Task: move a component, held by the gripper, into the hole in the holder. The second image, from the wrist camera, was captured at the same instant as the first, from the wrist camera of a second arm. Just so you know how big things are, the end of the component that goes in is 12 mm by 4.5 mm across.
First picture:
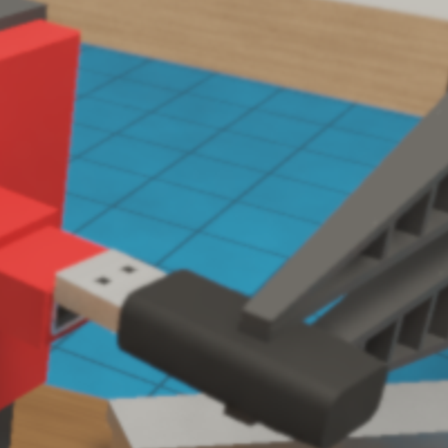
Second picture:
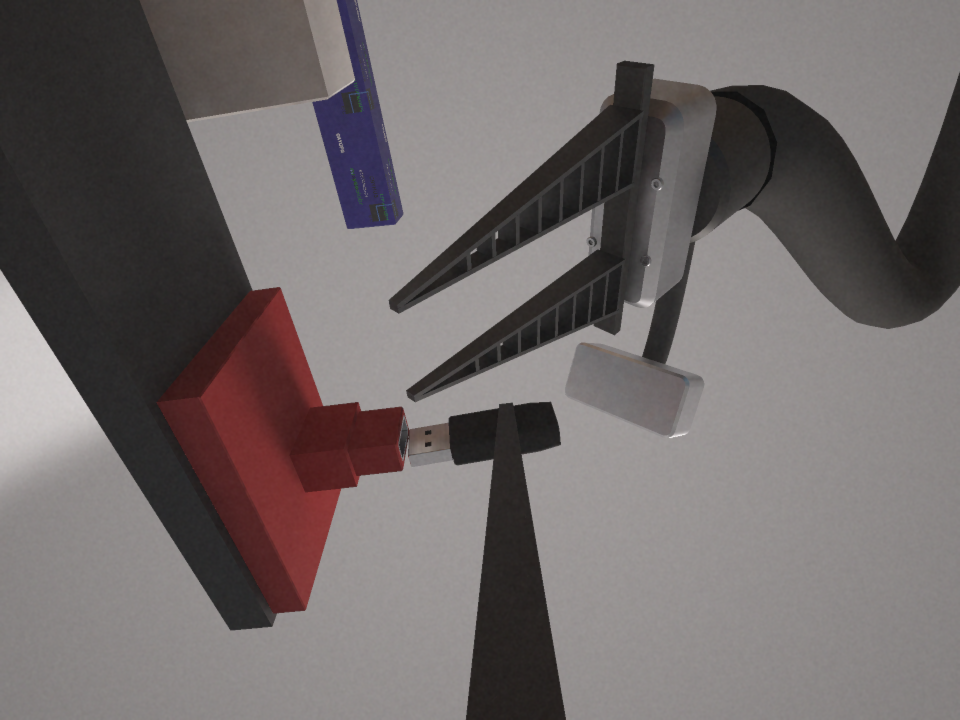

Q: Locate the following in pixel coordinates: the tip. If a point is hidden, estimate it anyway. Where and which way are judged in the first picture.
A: (82, 274)
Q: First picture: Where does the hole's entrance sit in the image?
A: (82, 301)
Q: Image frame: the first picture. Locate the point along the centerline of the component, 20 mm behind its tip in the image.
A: (200, 331)
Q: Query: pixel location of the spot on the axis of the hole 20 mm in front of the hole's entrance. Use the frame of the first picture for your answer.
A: (204, 354)
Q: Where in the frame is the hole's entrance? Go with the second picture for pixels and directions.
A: (403, 437)
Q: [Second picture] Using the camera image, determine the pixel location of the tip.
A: (410, 447)
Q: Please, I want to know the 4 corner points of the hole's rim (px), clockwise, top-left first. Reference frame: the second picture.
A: (404, 417), (407, 430), (402, 458), (398, 445)
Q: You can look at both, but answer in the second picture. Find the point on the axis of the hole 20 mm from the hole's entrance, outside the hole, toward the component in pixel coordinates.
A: (474, 429)
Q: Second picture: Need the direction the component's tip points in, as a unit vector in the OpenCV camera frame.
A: [-0.99, 0.17, 0.00]
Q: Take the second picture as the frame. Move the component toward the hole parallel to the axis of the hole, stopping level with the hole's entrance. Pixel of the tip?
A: (407, 448)
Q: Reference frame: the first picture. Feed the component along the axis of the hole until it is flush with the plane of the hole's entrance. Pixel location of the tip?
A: (78, 272)
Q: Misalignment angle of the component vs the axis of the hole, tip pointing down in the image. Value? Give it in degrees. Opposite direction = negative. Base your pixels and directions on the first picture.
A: -3
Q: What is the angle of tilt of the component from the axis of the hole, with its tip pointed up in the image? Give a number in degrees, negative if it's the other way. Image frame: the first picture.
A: 3
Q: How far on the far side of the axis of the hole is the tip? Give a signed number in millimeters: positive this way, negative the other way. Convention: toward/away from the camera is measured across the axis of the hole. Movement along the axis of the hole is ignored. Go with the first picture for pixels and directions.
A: -4.1
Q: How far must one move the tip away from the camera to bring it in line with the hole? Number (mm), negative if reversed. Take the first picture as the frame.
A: 4.1
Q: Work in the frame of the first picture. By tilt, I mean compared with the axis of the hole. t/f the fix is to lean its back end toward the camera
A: false
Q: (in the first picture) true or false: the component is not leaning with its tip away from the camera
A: false
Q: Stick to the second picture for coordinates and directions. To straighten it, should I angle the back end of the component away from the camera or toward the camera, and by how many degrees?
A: Toward the camera, 3 degrees
